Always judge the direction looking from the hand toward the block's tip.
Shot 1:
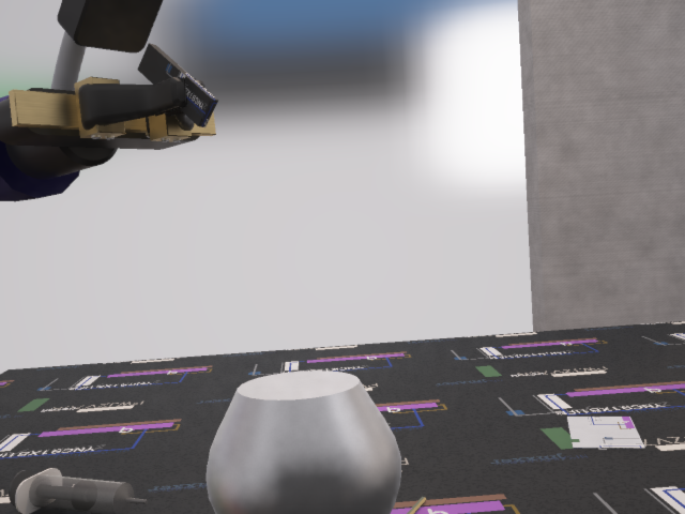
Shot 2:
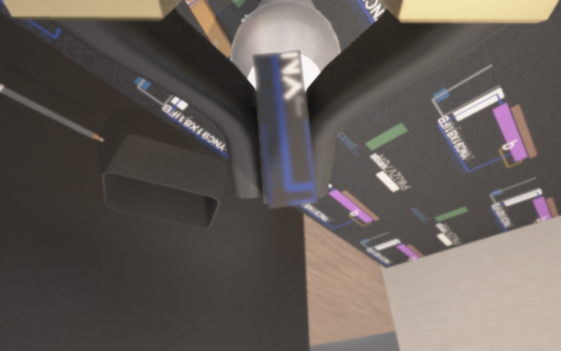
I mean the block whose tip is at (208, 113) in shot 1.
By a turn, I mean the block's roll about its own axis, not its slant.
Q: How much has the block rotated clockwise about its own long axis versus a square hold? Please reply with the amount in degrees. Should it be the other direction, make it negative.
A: -6
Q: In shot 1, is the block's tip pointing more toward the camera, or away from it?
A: Toward
